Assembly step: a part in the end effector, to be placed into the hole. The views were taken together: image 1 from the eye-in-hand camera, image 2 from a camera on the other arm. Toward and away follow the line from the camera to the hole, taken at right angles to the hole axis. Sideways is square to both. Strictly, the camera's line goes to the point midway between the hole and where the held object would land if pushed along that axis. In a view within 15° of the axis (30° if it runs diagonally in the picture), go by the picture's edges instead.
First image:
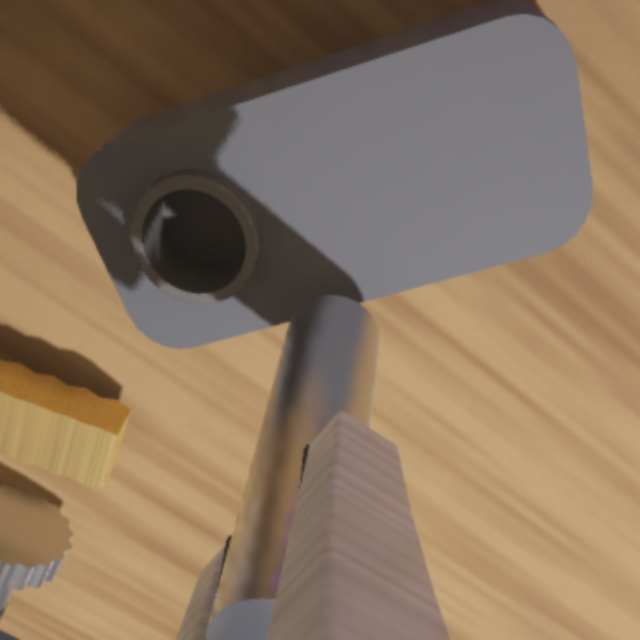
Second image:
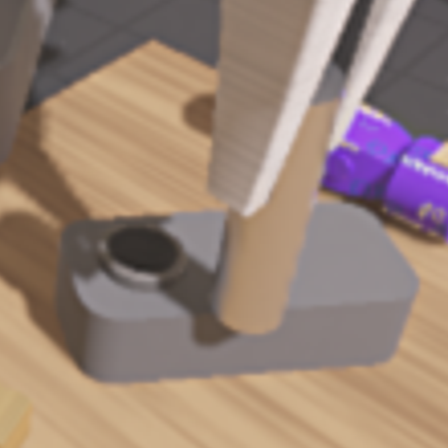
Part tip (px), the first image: [333, 337]
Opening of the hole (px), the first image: [193, 243]
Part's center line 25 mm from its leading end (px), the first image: [315, 431]
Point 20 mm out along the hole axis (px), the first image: [164, 292]
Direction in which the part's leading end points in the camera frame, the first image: [0.08, -0.69, 0.72]
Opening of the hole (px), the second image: [142, 249]
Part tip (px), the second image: [247, 304]
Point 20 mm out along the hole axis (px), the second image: [153, 181]
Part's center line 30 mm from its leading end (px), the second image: [269, 207]
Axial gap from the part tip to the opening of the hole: 1.1 mm
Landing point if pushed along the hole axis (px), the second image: [246, 308]
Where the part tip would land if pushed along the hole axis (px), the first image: [334, 334]
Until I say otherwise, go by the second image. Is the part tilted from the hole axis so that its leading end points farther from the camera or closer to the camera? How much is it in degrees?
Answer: Farther, 7°
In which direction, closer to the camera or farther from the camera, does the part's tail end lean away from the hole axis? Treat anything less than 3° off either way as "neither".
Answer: Closer
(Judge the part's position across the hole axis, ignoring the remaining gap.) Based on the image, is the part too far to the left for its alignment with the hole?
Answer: No
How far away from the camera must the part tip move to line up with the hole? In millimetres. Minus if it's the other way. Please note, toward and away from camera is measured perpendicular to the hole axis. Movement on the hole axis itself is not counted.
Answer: 10.6
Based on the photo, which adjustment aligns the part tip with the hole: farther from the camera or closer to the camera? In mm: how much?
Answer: Farther, 10.6 mm
